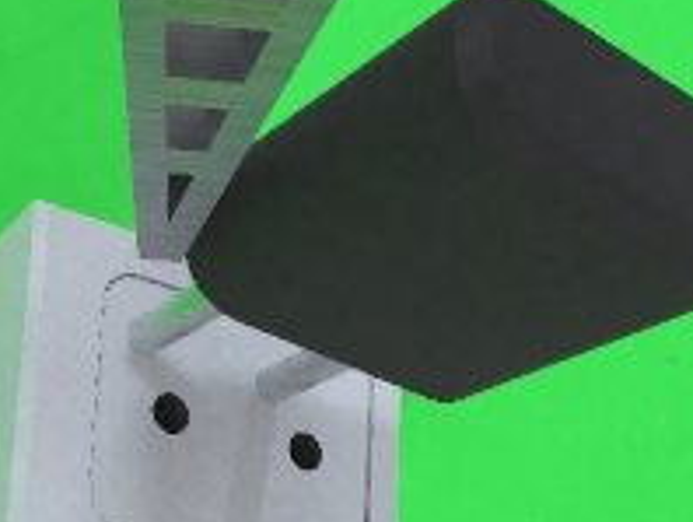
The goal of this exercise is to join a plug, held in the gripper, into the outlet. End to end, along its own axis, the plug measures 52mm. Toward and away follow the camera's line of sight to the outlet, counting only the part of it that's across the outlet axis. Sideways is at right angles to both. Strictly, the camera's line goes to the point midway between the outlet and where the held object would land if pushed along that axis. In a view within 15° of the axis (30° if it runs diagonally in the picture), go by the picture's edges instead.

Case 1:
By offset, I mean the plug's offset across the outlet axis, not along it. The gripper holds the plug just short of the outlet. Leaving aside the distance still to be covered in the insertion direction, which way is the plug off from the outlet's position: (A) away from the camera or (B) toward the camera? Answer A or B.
B
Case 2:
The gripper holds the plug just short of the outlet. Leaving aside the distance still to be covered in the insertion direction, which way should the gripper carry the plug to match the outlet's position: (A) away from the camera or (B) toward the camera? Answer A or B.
A
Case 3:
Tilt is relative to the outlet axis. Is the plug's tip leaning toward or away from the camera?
It's leaning toward the camera.
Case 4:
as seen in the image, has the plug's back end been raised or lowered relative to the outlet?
it's been lowered.
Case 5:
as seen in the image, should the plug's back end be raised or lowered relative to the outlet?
it should be raised.
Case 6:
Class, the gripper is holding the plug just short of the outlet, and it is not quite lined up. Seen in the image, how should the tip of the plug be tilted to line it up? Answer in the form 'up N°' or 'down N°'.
down 3°
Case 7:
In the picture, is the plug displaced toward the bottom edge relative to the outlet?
No
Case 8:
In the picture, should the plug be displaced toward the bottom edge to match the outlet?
Yes
